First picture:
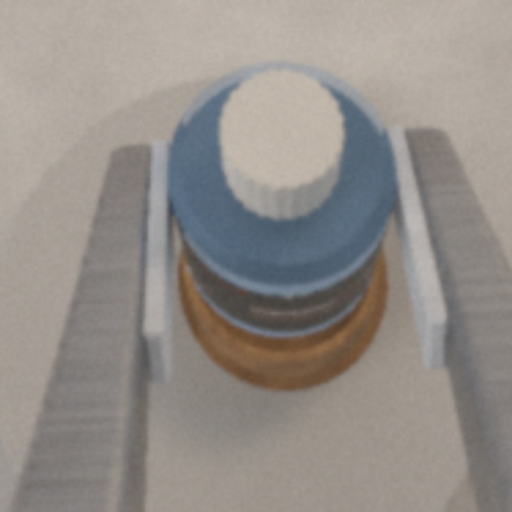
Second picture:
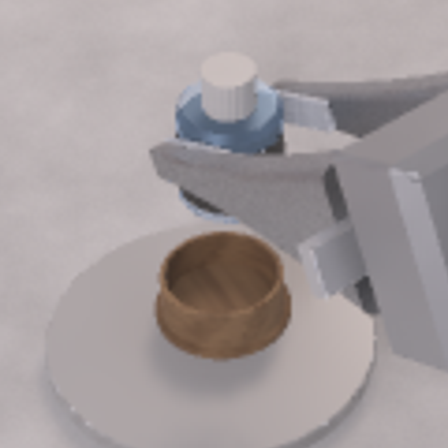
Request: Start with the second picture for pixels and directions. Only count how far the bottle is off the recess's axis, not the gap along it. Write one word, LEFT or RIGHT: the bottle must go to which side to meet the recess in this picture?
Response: LEFT

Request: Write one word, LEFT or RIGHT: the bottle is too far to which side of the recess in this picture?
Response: RIGHT

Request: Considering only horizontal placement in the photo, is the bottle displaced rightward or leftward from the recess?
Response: It's displaced rightward.

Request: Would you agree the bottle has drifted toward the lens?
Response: Yes

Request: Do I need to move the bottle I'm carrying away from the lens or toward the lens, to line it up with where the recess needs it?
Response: I need to move it away from the lens.

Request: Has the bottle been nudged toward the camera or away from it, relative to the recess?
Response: Toward it
